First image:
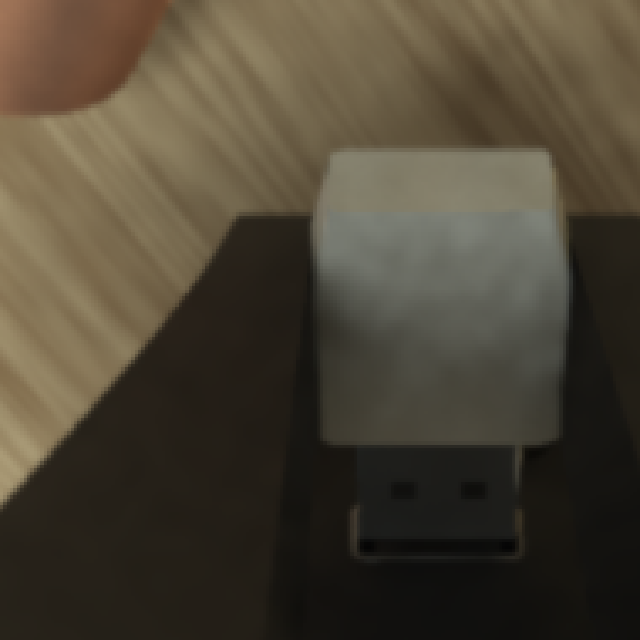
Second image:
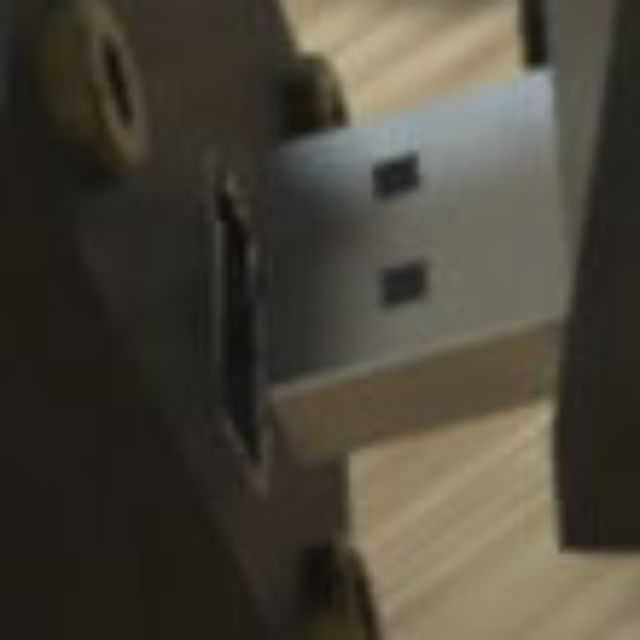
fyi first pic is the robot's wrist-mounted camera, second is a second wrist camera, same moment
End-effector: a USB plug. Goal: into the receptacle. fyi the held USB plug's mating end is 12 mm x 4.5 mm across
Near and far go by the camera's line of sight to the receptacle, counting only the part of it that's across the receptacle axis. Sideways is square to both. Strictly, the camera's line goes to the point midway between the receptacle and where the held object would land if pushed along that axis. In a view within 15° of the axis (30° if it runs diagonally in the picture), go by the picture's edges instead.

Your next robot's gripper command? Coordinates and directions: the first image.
It's lined up and straight, so push it straight in.
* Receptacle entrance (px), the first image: (437, 531)
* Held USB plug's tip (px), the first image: (437, 519)
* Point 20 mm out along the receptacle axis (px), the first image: (440, 344)
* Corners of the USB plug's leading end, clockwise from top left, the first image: (359, 497), (514, 496), (516, 540), (359, 541)
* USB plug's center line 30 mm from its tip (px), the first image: (440, 222)
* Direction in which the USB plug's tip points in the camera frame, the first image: [0.01, 0.76, 0.65]
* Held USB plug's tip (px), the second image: (272, 311)
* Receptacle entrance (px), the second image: (237, 320)
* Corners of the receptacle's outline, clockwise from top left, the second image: (213, 153), (252, 240), (261, 488), (221, 405)
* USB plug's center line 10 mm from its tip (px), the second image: (528, 239)
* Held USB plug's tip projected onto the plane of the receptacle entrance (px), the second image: (237, 321)
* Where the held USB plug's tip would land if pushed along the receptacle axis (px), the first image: (437, 531)
